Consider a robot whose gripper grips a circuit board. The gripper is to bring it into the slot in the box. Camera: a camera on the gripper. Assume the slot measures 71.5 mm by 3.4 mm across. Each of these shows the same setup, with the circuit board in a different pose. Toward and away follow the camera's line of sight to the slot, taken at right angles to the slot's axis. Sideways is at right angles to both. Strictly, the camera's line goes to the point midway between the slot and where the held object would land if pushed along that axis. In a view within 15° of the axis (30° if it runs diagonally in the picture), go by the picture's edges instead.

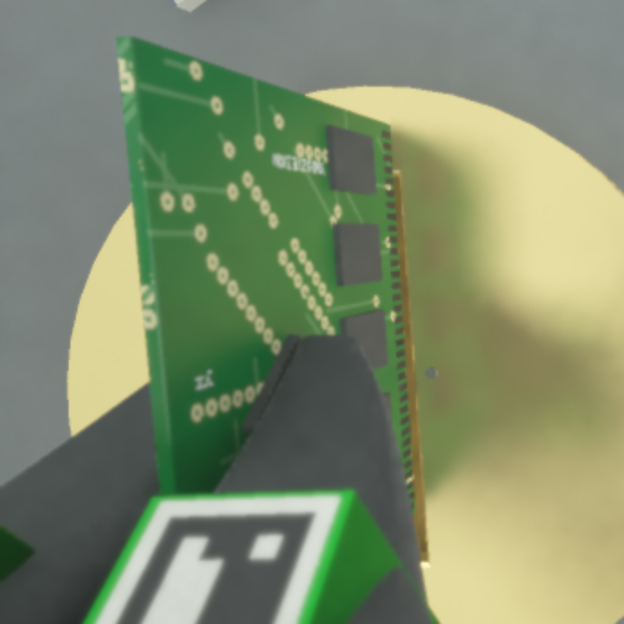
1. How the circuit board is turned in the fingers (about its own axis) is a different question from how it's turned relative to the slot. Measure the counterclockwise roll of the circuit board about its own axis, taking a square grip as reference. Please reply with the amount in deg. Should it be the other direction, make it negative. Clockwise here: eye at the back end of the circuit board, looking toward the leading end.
0.0

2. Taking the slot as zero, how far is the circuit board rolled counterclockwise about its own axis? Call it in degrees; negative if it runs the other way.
-0.6

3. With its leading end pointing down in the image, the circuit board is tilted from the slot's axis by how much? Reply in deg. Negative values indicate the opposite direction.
0.0

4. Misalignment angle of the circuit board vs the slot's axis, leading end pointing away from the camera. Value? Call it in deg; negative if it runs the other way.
0.0
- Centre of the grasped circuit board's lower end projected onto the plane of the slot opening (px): [400, 322]

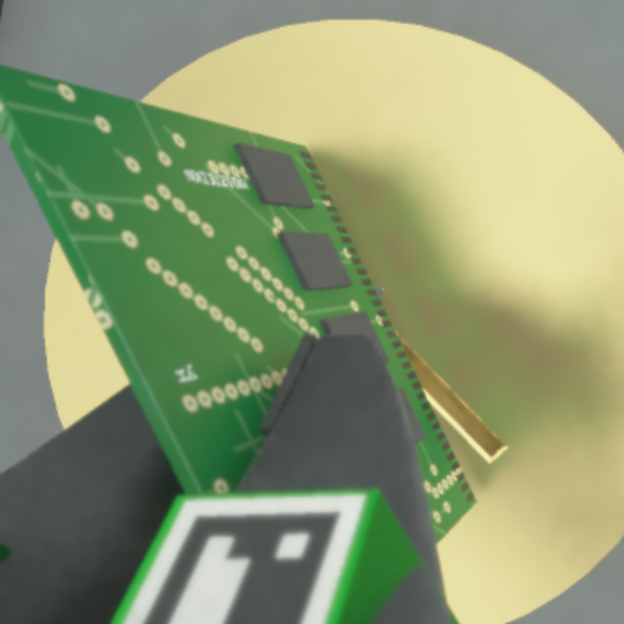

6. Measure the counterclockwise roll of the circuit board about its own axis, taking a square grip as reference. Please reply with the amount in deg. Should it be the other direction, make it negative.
22.5

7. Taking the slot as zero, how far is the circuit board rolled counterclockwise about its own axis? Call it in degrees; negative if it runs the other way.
-18.0

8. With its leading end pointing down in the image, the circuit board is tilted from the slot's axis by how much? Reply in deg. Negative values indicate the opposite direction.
2.3

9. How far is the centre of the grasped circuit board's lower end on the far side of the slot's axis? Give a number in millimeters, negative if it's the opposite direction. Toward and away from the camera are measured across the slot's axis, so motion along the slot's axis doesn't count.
-5.0

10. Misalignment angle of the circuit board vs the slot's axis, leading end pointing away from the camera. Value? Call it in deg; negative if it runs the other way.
-0.3
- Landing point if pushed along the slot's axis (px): [393, 327]

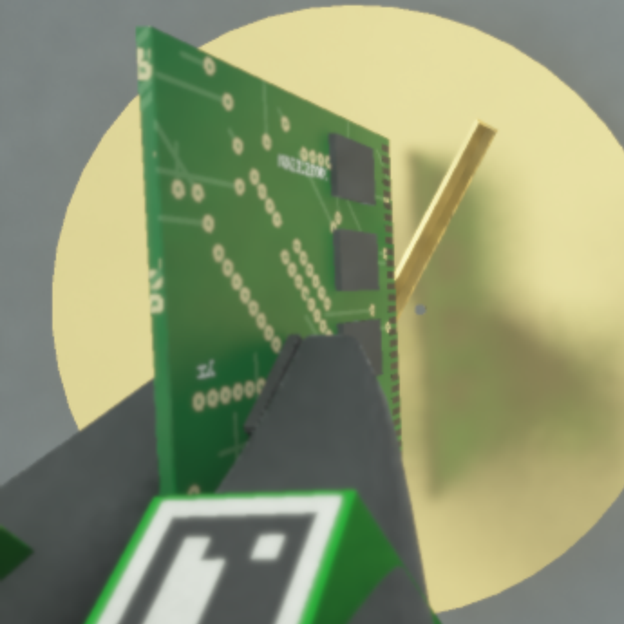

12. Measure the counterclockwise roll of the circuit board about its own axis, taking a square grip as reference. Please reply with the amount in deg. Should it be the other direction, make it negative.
0.0

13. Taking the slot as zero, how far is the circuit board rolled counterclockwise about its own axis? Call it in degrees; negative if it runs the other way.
30.1

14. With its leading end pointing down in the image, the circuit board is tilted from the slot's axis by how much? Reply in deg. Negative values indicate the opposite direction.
1.3

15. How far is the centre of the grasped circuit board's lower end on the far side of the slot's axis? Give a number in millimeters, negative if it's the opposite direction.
-0.6

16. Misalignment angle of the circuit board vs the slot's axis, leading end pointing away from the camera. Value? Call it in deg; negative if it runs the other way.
1.4
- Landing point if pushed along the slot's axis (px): [407, 332]

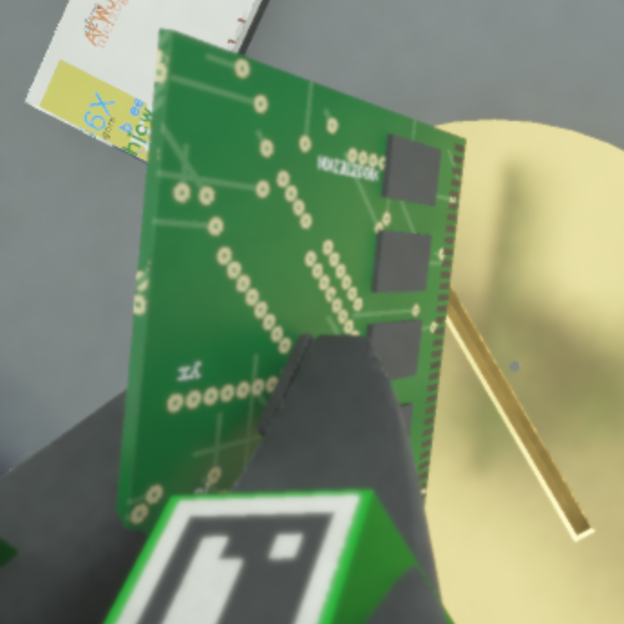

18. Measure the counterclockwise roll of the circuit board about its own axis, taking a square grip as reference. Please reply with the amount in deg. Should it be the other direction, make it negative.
-9.2

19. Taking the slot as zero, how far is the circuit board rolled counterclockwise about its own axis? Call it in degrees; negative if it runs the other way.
-37.0

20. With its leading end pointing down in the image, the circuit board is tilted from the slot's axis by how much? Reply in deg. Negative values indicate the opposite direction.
4.0

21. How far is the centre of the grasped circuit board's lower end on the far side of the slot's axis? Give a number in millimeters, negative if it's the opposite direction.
0.8

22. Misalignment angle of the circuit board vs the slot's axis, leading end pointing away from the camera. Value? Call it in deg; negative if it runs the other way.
-6.7
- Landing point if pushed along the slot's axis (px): [468, 327]

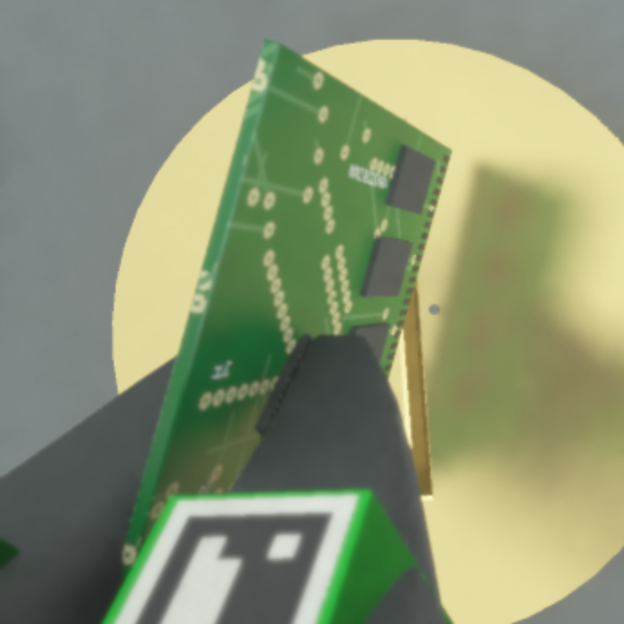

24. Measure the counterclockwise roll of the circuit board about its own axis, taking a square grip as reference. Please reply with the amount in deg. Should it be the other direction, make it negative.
-17.3

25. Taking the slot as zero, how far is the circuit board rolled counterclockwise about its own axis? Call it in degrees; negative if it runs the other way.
-19.0

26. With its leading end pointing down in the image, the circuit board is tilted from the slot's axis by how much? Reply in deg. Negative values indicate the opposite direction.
0.0

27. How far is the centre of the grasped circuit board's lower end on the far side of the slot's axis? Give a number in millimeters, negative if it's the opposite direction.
-1.2

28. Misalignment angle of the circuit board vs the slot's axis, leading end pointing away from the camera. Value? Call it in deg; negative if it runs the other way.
7.9
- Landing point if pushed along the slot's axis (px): [418, 333]
